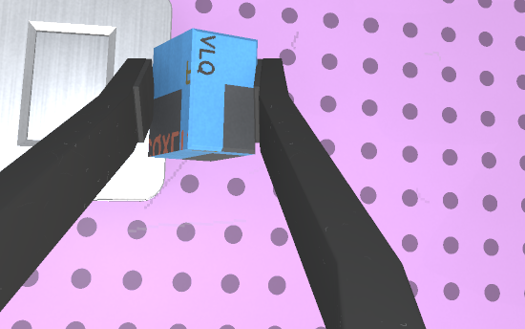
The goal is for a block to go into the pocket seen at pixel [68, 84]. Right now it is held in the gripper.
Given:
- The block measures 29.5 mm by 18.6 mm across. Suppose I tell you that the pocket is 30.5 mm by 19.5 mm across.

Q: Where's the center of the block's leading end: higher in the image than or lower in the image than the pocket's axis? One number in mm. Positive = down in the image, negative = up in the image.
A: 5.3
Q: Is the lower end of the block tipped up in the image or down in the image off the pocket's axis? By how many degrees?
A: up, 1 degree
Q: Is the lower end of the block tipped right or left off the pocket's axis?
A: left
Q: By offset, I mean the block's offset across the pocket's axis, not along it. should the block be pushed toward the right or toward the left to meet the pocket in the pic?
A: toward the left
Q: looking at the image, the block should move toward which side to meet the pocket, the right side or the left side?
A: the left side
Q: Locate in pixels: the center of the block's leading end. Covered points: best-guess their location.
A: (181, 105)
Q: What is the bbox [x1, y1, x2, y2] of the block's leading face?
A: [150, 52, 210, 158]
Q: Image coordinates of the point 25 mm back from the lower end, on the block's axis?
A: (224, 91)
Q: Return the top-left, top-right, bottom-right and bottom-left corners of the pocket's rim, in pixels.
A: (35, 28), (108, 33), (101, 141), (25, 138)
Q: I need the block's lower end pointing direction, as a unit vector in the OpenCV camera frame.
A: [-0.56, 0.18, 0.81]
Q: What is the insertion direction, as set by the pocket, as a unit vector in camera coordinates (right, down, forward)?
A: [-0.24, 0.23, 0.94]
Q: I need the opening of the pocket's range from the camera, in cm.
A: 20.4 cm
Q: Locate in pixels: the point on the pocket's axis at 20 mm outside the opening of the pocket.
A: (63, 66)
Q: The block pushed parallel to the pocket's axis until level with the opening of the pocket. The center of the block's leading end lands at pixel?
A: (179, 108)
